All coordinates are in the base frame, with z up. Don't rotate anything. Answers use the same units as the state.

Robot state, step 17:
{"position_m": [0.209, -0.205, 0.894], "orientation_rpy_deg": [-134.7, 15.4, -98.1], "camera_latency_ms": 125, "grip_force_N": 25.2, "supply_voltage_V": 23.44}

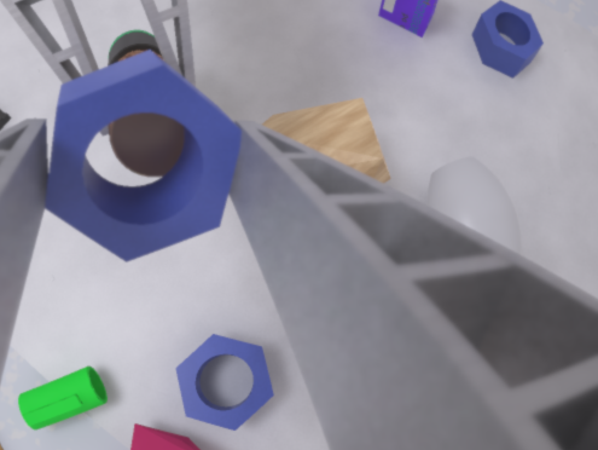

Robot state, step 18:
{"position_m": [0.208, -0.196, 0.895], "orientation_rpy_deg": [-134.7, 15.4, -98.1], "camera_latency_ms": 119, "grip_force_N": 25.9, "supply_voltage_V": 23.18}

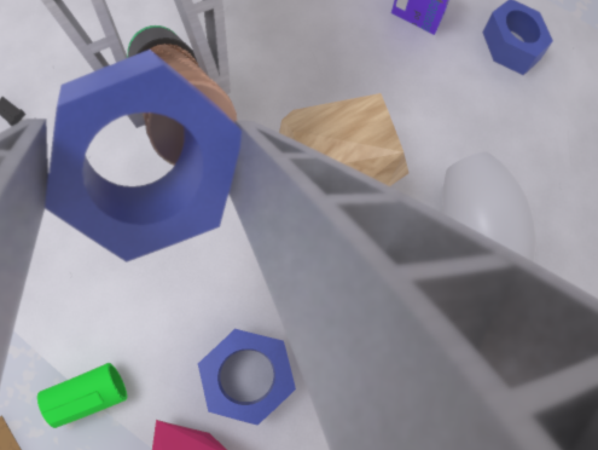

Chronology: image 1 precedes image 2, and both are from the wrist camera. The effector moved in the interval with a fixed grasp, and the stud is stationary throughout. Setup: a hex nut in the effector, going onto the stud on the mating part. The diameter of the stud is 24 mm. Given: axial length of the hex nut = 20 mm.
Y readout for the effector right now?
-0.196
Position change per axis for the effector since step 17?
[-0.001, 0.009, 0.001]
